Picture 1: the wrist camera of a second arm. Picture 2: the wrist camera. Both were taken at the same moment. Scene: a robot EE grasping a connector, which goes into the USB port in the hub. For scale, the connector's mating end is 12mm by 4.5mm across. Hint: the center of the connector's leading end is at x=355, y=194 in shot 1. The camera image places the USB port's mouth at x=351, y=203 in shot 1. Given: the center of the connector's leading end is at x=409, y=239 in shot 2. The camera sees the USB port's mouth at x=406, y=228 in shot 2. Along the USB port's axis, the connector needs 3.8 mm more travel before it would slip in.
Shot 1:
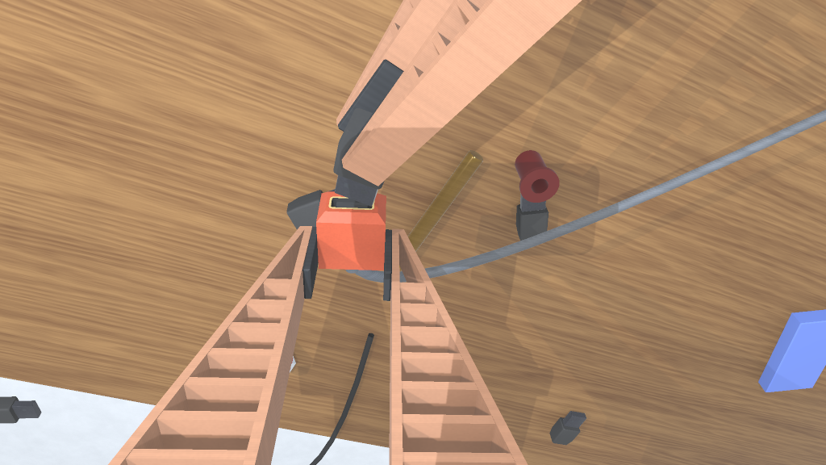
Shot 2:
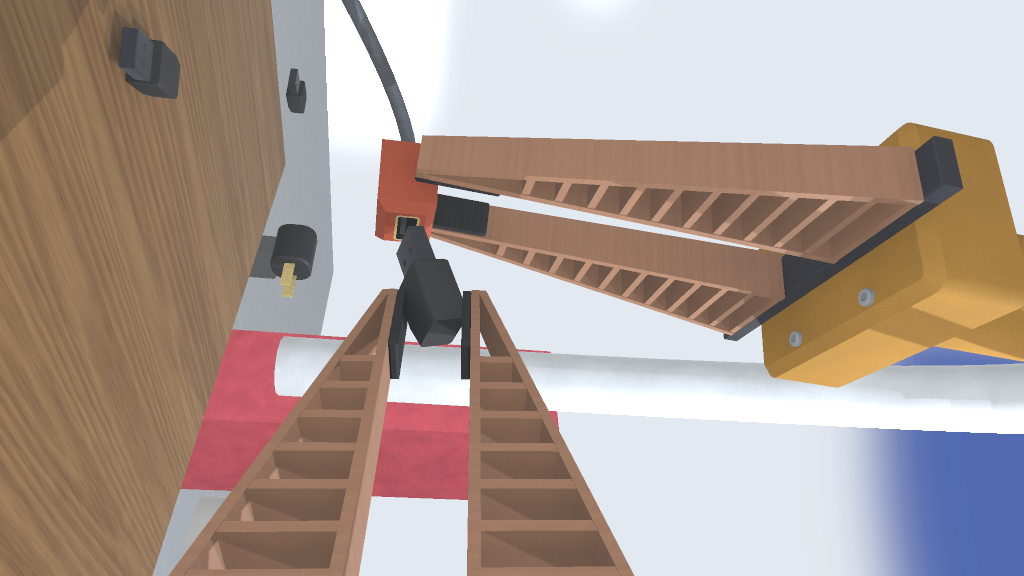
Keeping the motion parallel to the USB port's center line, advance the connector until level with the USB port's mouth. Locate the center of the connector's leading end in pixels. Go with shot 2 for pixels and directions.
x=410, y=227
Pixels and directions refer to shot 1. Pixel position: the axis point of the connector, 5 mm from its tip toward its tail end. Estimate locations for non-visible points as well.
x=357, y=184
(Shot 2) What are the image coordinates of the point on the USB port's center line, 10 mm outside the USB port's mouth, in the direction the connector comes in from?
x=404, y=261
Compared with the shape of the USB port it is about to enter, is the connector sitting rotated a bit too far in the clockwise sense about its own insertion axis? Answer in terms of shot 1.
Yes
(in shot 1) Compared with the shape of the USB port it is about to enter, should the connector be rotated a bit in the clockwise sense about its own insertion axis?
No
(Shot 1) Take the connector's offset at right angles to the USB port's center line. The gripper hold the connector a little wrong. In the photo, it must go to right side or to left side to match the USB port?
Left side
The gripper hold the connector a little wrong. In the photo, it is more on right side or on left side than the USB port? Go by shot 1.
Right side
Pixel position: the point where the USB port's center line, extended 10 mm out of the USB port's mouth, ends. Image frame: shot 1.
x=351, y=175
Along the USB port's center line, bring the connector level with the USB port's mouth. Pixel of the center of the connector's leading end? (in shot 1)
x=355, y=205
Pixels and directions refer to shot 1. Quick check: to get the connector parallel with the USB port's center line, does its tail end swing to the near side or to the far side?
Far side
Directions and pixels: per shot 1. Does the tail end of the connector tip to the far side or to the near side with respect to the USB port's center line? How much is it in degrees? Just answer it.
19° to the near side
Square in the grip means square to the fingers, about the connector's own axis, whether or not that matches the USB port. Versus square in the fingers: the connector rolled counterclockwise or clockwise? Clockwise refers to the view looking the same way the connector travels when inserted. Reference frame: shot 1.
Clockwise
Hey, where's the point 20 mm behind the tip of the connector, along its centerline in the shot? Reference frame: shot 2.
x=431, y=299
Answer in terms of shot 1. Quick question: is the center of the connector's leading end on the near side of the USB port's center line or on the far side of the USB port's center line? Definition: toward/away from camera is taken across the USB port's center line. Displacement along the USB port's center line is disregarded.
Near side
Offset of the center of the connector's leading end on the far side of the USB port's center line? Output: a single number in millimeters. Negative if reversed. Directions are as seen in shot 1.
-1.0
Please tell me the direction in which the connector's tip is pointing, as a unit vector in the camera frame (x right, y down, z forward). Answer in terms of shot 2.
[-0.35, -0.81, 0.48]
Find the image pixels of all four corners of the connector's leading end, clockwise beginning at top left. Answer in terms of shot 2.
x=408, y=225, x=423, y=225, x=410, y=253, x=395, y=253
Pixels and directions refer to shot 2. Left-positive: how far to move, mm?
1.0 mm
